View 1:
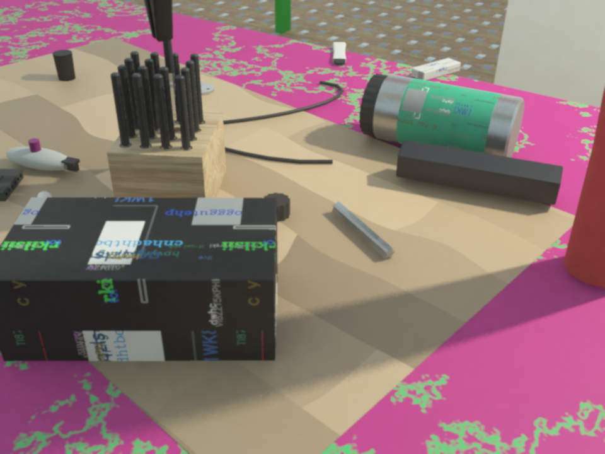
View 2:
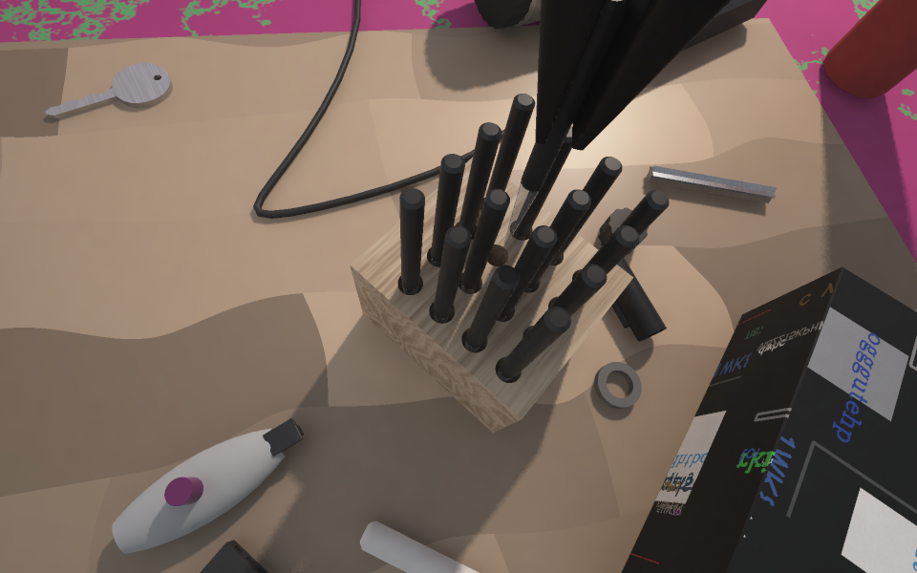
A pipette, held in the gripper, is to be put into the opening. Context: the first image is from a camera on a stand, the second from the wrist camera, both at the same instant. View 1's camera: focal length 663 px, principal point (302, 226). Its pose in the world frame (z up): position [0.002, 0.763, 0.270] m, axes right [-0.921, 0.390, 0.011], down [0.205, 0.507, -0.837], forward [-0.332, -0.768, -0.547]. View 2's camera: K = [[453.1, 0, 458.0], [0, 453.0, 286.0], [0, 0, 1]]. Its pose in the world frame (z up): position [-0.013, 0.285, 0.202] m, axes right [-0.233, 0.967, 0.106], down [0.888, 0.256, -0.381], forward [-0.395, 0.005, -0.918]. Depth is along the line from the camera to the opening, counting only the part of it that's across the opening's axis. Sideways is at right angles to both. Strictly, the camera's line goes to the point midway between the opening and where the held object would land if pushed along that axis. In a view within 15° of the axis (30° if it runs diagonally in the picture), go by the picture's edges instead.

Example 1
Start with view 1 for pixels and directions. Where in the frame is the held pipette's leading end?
(174, 117)

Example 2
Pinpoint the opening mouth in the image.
(176, 129)

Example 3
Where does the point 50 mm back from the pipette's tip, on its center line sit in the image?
(168, 52)

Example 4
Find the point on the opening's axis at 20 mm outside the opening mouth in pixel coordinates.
(173, 105)

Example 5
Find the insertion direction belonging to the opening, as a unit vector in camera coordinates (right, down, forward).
[-0.01, 0.84, 0.55]

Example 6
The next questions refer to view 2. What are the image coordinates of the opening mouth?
(496, 255)

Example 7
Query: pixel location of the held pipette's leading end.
(505, 243)

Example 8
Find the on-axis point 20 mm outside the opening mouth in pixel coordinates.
(507, 228)

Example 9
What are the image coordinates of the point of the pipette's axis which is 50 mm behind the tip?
(545, 149)

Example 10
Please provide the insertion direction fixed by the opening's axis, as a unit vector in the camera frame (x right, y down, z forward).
[-0.11, 0.38, 0.92]

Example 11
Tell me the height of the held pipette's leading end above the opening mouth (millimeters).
10.3 mm

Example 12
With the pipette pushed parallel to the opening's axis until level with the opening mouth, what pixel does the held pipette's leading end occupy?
(499, 256)

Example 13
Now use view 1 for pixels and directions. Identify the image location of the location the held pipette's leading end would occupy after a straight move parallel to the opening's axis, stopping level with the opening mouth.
(176, 130)
